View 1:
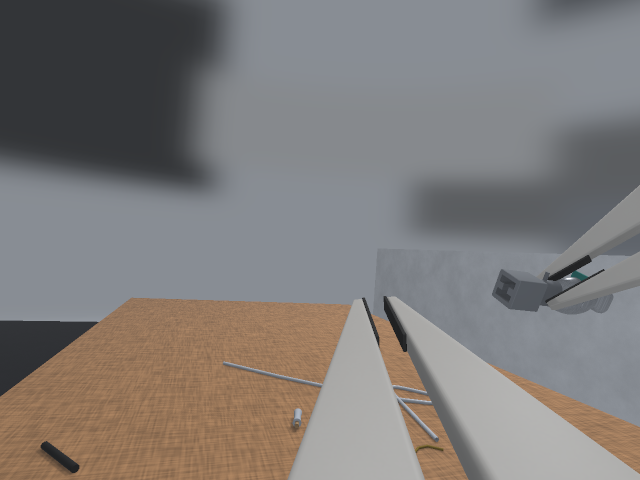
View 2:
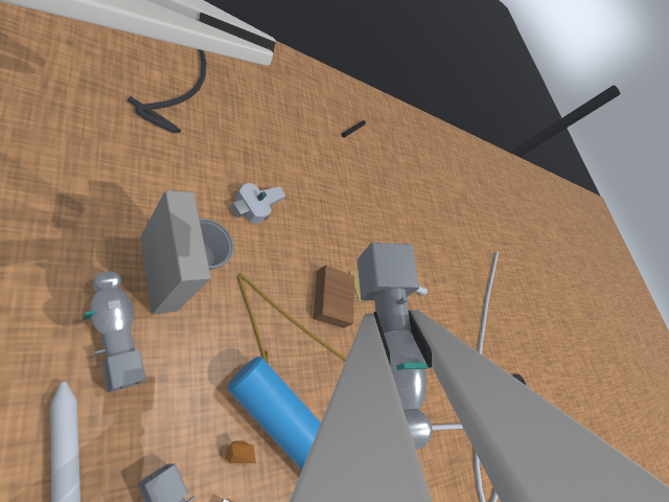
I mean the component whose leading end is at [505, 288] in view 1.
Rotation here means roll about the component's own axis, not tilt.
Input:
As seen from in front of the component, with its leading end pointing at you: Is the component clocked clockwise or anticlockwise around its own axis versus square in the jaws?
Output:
Anticlockwise

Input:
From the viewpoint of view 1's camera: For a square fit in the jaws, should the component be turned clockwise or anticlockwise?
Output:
Clockwise
